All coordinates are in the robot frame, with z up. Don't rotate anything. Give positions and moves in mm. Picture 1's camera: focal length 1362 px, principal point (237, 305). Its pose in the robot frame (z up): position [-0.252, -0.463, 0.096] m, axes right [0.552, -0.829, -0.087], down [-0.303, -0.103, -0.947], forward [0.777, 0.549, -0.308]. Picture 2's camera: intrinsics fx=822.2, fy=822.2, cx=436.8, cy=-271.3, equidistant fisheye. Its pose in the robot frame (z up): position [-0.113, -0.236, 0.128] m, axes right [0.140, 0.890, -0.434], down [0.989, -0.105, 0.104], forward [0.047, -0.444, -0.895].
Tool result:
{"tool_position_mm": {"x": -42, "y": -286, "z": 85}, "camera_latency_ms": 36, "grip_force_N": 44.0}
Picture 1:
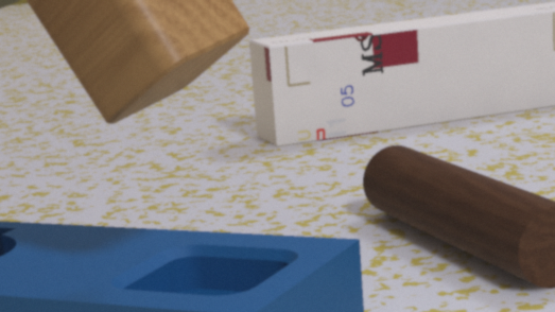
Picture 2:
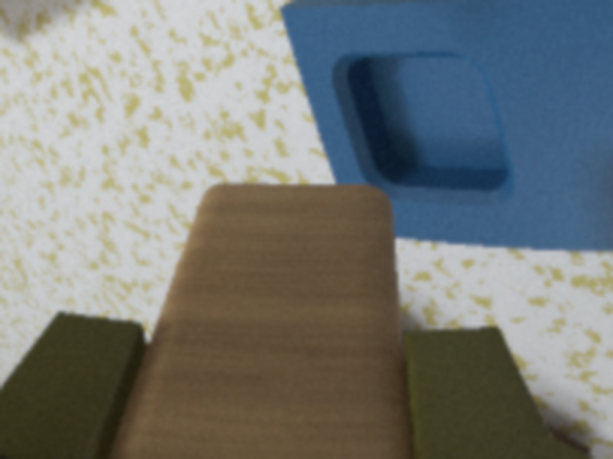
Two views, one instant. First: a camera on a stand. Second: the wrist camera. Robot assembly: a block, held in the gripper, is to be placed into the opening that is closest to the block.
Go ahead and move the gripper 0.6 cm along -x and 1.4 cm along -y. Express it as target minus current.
{"x": -6, "y": -14, "z": 0}
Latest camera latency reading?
36 ms
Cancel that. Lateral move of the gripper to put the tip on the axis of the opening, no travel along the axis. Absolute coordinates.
{"x": -41, "y": -287, "z": 85}
